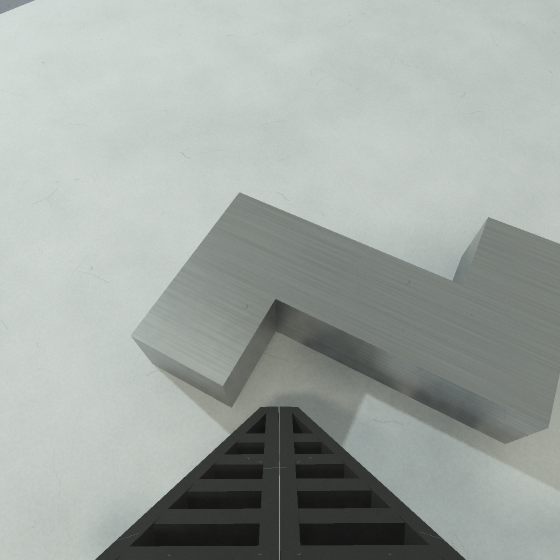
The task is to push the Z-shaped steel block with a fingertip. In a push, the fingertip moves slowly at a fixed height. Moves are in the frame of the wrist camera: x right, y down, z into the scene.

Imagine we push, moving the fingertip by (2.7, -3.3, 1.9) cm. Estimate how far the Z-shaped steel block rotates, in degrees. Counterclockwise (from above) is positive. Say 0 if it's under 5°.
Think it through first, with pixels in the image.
The push goes from (279, 427) to (367, 299).
In the image, it goes mostly up.
The center of mass is at (363, 309).
The push's line passes through the center of mass.
Pushing up, through the center of mass, slides it with almost no turn.
Answer: 0
